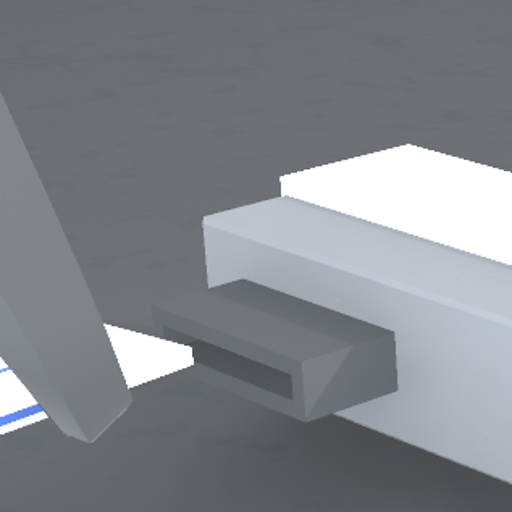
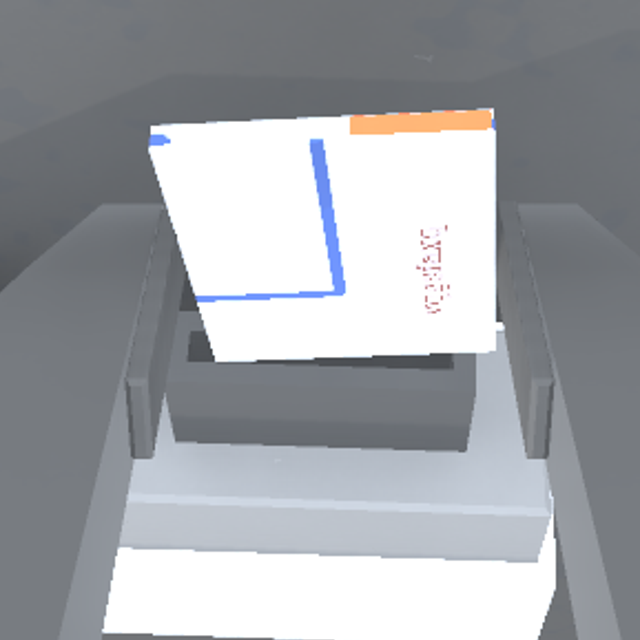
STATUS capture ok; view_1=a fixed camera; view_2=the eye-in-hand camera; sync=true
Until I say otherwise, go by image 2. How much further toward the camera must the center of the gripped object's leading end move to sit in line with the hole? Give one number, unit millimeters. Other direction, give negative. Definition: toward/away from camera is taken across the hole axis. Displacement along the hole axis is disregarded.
-6
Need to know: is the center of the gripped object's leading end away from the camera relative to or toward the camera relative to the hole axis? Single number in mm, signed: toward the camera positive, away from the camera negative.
6
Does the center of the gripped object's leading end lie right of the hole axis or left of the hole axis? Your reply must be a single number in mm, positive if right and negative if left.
3
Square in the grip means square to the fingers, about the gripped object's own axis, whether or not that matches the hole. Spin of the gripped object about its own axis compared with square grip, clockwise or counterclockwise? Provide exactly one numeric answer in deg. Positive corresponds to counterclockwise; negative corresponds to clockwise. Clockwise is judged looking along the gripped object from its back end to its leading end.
0
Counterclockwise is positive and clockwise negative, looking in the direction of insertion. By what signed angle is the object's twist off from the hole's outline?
+2°
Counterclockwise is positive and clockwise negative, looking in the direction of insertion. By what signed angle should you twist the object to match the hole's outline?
-2°
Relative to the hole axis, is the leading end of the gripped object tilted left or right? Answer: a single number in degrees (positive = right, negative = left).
5
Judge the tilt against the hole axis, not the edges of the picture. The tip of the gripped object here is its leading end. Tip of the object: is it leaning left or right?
Right.
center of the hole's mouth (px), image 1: (226, 362)
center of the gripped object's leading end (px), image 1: (124, 336)
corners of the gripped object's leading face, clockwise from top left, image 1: (58, 310), (192, 346), (194, 364), (60, 327)
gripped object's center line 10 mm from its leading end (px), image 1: (53, 361)
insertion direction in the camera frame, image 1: [0.66, -0.27, 0.70]
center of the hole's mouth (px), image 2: (320, 350)
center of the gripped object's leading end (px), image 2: (354, 346)
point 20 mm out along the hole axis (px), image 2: (318, 239)
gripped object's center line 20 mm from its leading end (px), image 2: (335, 221)
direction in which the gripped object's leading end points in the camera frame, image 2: [0.08, 0.58, 0.81]
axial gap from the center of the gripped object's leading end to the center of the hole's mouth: 11 mm
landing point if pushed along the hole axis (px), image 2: (353, 403)
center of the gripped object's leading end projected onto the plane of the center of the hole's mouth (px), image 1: (205, 312)
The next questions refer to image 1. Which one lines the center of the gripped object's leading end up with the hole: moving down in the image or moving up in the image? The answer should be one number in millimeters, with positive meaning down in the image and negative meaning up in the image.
6
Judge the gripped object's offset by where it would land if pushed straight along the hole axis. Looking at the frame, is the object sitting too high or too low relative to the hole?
Too high
